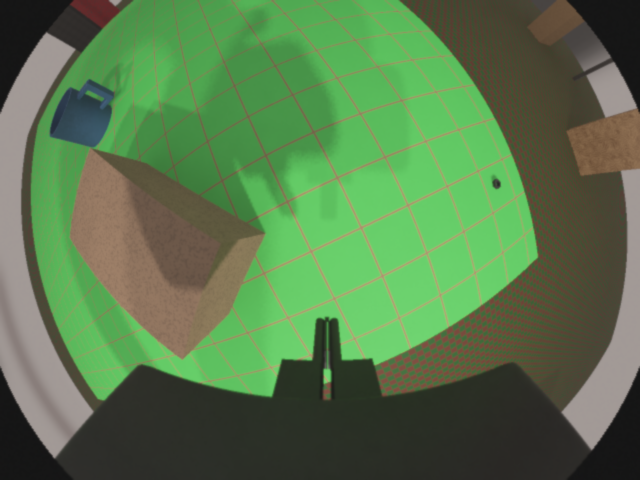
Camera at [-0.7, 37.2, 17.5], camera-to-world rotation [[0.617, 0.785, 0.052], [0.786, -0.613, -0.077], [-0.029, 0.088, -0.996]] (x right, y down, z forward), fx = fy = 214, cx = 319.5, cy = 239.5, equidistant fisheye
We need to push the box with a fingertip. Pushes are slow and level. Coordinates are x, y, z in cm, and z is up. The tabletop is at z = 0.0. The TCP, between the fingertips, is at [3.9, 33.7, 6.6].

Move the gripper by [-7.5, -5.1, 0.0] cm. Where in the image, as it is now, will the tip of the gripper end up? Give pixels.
[185, 272]

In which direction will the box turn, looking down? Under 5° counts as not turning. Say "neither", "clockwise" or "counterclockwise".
neither

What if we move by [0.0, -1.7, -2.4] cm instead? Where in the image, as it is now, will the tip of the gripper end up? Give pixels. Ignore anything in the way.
[307, 321]

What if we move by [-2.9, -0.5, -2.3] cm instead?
[293, 280]

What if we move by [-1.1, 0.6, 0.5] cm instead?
[323, 308]

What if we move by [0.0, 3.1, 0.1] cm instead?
[372, 294]
